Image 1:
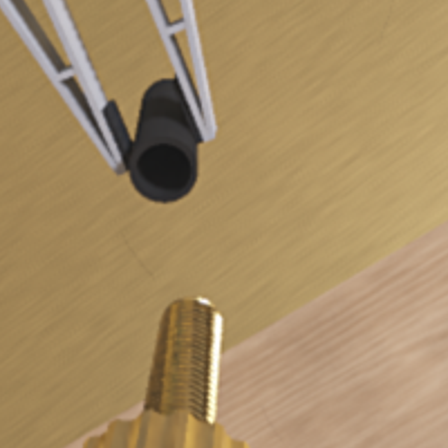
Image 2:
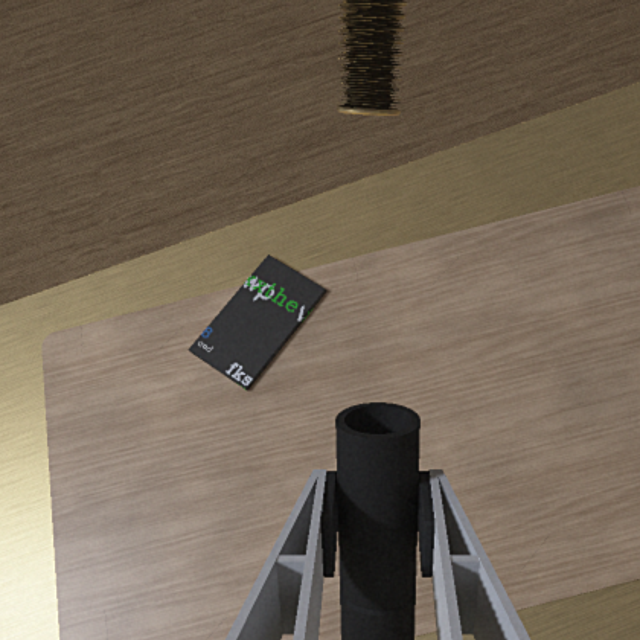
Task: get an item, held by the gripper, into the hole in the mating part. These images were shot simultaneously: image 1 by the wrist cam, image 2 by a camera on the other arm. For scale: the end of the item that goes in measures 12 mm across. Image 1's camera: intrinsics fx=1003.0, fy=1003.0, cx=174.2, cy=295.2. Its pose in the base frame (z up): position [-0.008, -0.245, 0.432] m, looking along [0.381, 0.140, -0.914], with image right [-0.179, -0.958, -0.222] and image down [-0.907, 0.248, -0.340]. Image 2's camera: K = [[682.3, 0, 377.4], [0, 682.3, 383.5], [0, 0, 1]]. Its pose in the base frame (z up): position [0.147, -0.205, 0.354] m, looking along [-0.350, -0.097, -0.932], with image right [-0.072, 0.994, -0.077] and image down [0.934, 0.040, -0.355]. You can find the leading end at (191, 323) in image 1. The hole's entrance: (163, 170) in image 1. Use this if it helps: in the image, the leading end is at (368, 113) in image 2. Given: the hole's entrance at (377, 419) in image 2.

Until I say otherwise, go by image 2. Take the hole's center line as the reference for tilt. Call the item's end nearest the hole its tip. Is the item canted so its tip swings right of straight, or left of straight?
Left
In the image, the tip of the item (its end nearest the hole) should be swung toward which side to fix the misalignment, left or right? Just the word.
right
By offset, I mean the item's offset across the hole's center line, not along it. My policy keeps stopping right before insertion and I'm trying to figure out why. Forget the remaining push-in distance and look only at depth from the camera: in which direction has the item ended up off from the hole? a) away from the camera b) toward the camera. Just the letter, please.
a
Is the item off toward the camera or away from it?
away
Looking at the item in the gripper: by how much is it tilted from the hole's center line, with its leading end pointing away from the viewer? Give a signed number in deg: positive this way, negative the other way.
2
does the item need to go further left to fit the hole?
no
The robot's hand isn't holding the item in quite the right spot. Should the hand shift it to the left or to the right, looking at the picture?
It should shift it to the right.
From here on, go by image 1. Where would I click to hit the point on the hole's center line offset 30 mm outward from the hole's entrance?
(159, 217)
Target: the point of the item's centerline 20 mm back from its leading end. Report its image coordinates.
(184, 376)
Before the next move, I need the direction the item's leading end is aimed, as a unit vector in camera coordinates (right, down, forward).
[0.08, -0.43, 0.90]
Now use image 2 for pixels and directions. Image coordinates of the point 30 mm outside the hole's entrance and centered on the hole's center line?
(377, 264)
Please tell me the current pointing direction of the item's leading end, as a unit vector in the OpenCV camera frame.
[-0.05, 0.91, 0.40]
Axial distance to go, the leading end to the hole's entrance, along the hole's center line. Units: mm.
54.4 mm
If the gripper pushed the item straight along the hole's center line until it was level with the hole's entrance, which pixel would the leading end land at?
(369, 391)
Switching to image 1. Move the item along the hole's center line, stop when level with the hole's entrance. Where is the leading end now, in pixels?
(192, 218)
